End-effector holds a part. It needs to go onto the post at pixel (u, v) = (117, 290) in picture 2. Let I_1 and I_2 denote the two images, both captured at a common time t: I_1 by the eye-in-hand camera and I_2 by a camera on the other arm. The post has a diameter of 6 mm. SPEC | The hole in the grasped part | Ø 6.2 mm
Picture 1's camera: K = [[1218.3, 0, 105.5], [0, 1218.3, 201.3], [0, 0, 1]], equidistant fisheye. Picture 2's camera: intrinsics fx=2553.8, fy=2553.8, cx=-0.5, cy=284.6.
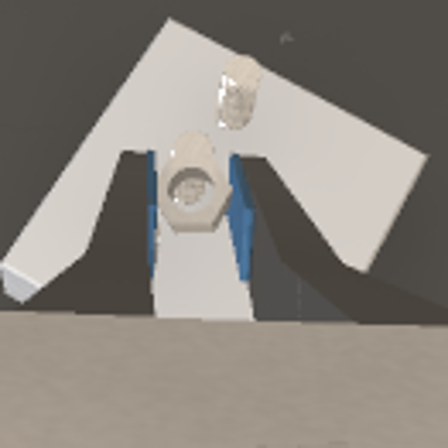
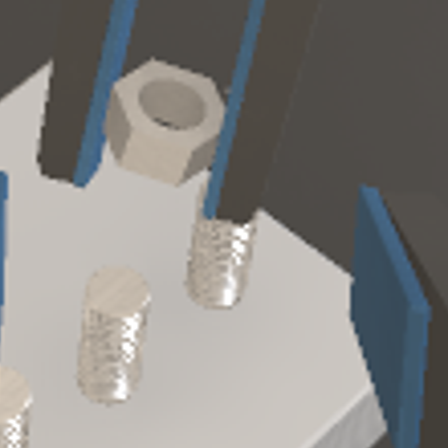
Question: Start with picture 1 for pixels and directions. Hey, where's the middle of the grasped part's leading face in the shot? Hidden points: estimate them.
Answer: (194, 199)
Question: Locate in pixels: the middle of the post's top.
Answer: (193, 148)
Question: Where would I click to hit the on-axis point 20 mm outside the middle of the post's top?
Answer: (205, 82)
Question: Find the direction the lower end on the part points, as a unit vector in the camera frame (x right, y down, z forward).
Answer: [0.16, 0.27, 0.95]
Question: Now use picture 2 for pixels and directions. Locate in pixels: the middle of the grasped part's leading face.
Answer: (156, 143)
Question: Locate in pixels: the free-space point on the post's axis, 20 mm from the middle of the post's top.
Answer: (133, 150)
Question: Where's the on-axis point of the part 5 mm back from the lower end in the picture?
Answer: (172, 104)
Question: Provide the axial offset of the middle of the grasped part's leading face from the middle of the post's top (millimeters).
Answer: 7.4 mm
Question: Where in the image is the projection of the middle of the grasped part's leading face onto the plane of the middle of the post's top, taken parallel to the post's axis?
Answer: (150, 194)
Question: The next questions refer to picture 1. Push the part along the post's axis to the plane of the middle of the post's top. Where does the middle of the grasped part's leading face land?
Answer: (190, 220)
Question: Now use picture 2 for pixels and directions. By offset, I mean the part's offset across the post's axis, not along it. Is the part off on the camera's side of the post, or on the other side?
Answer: the other side
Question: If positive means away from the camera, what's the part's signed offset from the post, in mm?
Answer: +11.3 mm
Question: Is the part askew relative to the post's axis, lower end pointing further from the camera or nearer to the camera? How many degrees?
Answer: Nearer, 7°
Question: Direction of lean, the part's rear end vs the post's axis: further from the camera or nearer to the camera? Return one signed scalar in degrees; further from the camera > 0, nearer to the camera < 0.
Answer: +7
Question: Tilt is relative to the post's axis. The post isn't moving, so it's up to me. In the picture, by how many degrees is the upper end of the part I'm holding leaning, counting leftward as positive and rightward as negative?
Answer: -11°
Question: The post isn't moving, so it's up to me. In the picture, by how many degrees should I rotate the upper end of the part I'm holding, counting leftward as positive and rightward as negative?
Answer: 11°
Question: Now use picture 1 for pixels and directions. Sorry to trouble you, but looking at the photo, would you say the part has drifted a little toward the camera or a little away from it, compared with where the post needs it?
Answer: toward
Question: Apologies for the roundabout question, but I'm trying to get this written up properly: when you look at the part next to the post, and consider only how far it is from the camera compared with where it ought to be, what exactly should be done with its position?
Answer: Move it farther from the camera
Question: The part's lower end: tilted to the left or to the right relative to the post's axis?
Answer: Right
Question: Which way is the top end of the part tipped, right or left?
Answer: It's tipped left.
